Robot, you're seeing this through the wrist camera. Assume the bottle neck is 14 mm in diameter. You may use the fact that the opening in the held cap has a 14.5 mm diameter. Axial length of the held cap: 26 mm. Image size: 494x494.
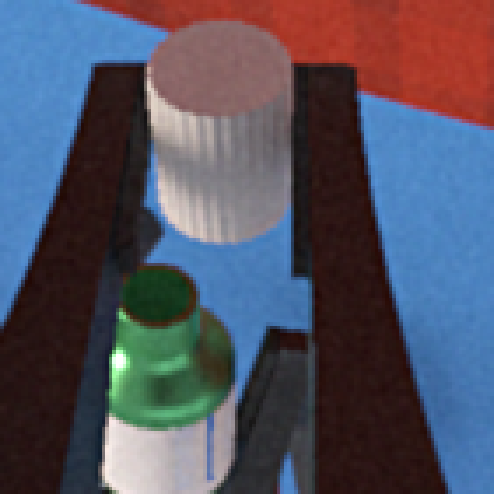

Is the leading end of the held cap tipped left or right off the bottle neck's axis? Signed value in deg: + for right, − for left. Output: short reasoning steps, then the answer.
Leading end at [225, 193]
20 mm back along its center line: [220, 98]
If it were straight, that would be at [228, 98]
The difference has a component of 7.9 px left
At about 7.46 px/mm, that's 7.9 / 7.46 = 1.1 mm
Its tail end leans asin(1.1 / 20) = 3° that way, so its leading end points right
Answer: 3
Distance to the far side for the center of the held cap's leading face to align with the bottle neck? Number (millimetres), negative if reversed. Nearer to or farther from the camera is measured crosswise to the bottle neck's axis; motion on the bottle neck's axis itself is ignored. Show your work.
Leading end at [225, 193], bottle neck at [156, 294]
Gap along the axis ≈ 26.9 mm
Pushed straight on, it lands at [222, 298]
Its miss has a component of 4.0 px to the near side
Scale that way ≈ 4.86 px/mm
Offset = 4.0 / 4.86 = 0.8 mm
Answer: 0.8
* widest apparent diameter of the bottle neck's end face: 86 px
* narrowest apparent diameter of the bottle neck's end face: 67 px
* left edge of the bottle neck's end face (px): [113, 293]
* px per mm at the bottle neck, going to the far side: 4.9
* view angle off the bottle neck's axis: 36°
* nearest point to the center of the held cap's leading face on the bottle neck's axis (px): [152, 189]
